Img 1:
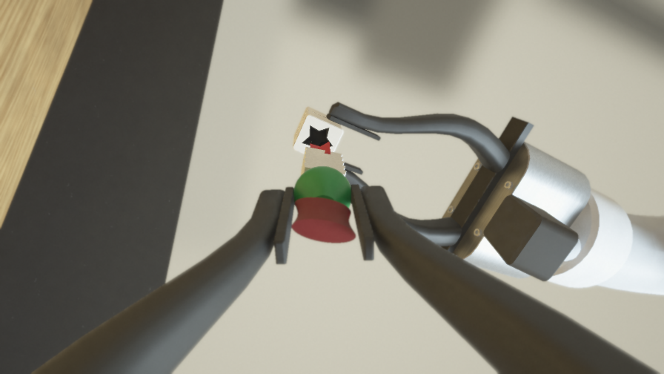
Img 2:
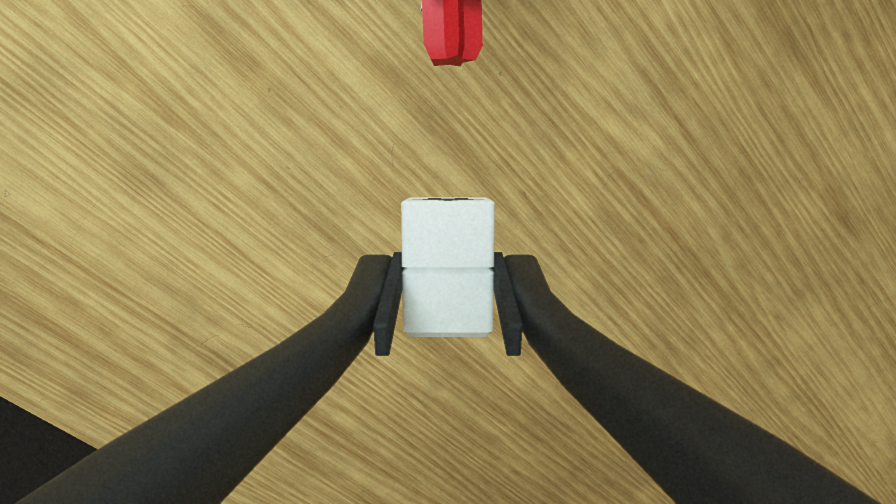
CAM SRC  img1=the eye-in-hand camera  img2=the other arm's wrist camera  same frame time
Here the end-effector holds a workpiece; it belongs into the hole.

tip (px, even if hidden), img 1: (321, 153)
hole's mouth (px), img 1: (318, 139)
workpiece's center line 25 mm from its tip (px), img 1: (321, 173)
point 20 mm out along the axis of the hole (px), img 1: (319, 150)
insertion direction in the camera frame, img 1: [-0.07, -0.34, 0.94]
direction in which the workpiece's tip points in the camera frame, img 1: [-0.04, -0.37, 0.93]
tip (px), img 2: (451, 61)
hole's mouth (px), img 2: (447, 199)
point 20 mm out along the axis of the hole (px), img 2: (447, 102)
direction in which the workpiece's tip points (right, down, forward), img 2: [0.04, 0.99, 0.13]
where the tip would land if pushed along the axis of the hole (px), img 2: (451, 199)
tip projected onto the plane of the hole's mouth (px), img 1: (318, 138)
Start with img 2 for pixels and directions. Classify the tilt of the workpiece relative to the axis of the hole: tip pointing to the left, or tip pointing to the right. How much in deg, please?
right, 2 degrees
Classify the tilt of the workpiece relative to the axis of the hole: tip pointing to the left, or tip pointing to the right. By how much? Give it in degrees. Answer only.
right, 2 degrees
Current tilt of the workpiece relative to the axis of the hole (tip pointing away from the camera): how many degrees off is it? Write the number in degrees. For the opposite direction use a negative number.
-1
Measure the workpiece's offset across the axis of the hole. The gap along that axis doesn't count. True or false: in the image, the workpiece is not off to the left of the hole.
True
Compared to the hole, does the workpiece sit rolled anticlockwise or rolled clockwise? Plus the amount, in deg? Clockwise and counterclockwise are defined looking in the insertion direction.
anticlockwise, 13 degrees
